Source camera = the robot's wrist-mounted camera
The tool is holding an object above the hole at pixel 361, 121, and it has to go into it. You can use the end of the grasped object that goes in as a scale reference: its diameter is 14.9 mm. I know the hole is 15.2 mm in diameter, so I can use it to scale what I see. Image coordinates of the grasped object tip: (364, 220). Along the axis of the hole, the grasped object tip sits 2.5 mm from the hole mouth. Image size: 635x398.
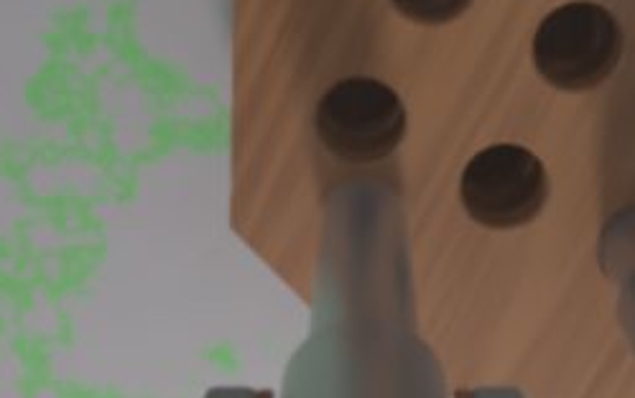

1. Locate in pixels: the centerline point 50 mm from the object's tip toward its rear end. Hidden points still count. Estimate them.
(364, 378)

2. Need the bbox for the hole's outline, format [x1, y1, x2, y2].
[316, 78, 405, 163]

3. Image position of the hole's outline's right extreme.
(405, 121)

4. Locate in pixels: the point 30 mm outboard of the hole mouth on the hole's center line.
(360, 184)

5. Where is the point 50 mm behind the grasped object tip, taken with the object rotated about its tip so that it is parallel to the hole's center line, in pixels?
(364, 378)

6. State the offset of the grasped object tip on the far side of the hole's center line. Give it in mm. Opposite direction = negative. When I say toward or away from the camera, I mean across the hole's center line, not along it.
16.9

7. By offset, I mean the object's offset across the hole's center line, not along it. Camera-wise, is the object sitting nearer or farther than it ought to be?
farther

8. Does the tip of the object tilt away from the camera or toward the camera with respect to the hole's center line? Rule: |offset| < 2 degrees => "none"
none

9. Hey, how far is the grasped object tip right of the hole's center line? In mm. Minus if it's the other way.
0.5

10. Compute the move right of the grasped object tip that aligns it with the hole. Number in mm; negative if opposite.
-0.5
